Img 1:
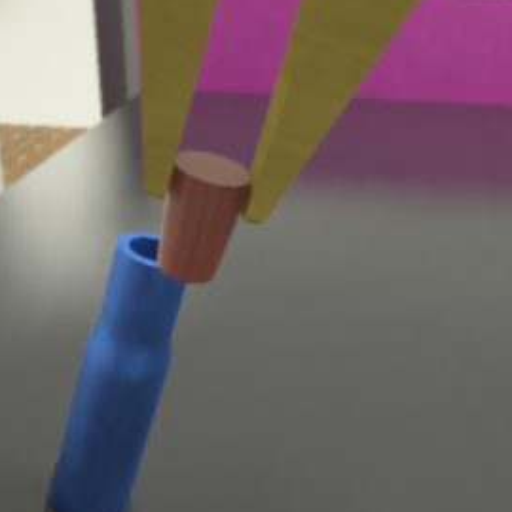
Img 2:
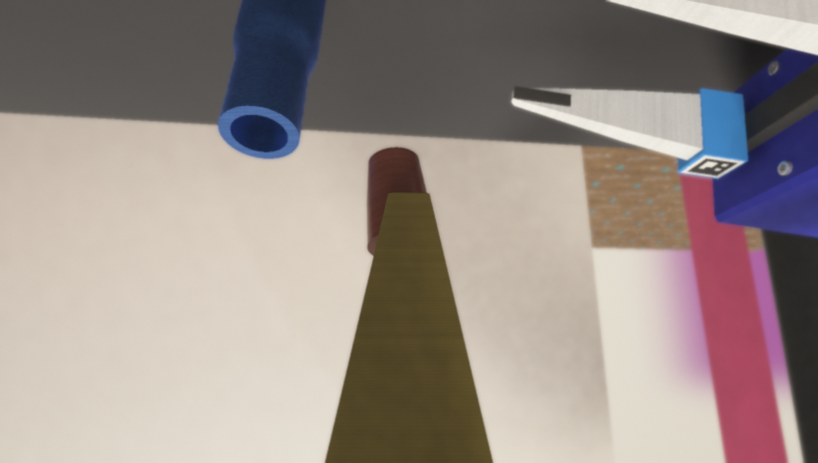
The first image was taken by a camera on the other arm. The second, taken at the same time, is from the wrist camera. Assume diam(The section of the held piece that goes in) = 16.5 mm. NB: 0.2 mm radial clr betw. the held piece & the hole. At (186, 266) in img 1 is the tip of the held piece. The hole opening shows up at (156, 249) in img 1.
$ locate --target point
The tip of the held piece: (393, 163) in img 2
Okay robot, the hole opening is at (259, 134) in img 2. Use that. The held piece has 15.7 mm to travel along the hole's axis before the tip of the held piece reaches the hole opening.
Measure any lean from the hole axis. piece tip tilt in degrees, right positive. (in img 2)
-6

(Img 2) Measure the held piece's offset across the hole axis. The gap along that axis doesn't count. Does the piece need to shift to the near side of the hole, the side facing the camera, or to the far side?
far

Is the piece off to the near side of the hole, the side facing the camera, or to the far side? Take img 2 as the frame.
near

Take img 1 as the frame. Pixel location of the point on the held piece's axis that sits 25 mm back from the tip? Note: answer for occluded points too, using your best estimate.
(212, 170)

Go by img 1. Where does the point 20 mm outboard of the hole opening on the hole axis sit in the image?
(172, 189)

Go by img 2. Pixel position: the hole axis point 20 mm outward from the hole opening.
(248, 188)

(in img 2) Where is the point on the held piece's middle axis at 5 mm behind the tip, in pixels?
(395, 177)

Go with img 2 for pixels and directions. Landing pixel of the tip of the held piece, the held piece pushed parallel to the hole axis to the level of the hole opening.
(394, 120)

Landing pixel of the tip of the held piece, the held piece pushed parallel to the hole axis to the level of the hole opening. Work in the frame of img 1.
(170, 322)

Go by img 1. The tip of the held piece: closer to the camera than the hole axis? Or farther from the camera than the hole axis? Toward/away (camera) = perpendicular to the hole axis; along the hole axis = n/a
Closer
